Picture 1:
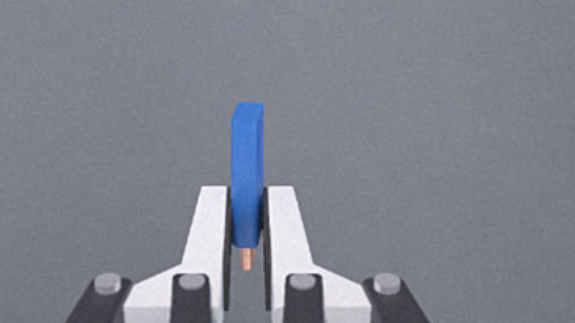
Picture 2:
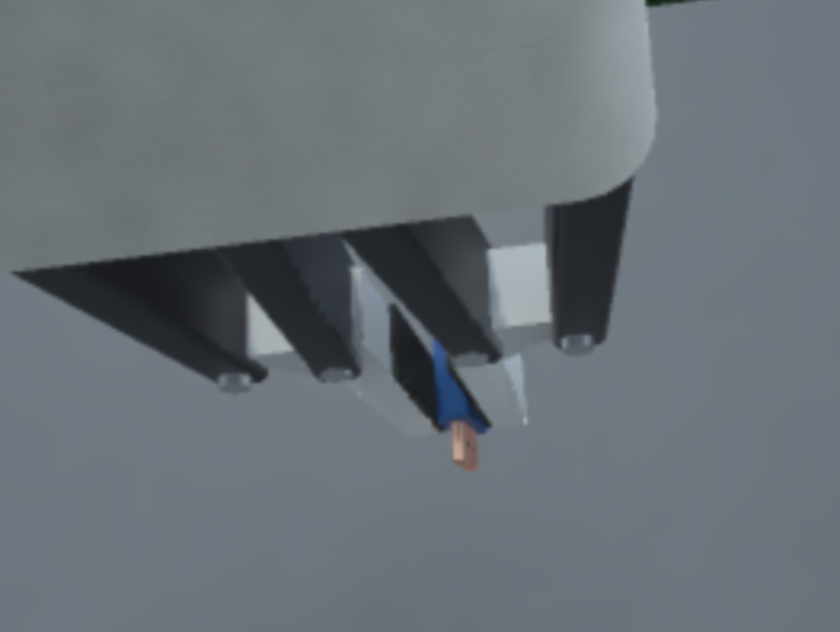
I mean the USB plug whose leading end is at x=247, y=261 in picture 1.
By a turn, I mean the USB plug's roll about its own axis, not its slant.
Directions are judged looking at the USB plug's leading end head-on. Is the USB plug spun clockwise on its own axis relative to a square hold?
No
